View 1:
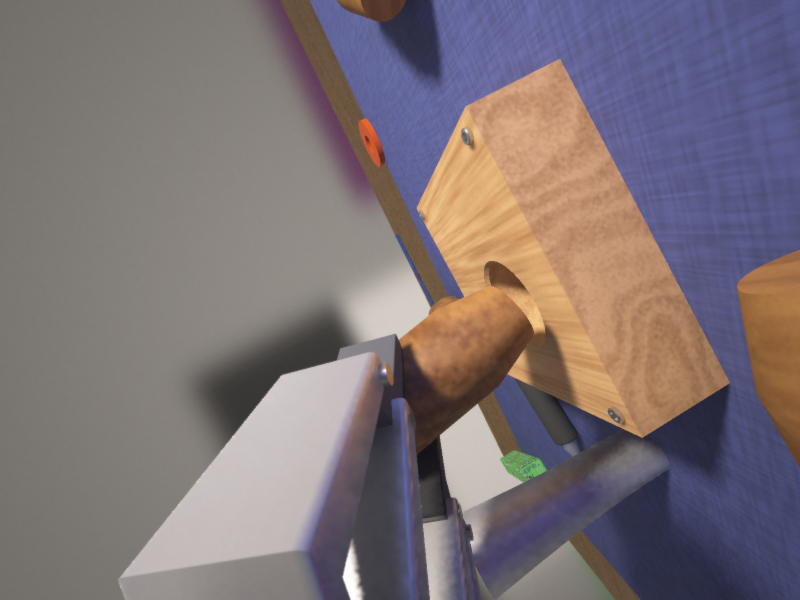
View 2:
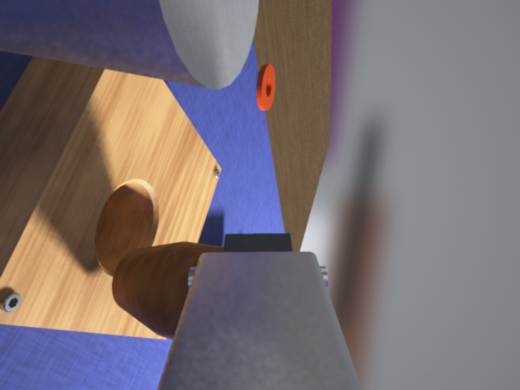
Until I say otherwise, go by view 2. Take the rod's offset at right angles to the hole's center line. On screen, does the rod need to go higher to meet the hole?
Yes
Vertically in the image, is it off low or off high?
Low
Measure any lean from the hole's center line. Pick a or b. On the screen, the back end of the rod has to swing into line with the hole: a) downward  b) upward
a
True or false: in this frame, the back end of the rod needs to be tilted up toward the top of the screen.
False
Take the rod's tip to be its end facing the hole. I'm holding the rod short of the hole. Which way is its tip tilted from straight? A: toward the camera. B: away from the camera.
B
